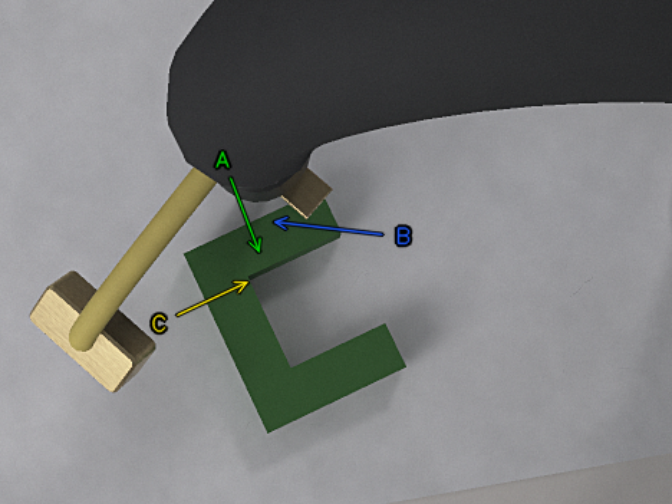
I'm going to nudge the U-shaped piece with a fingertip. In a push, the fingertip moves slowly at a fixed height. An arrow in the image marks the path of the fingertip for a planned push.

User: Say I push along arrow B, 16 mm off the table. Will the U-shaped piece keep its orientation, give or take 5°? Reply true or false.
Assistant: false
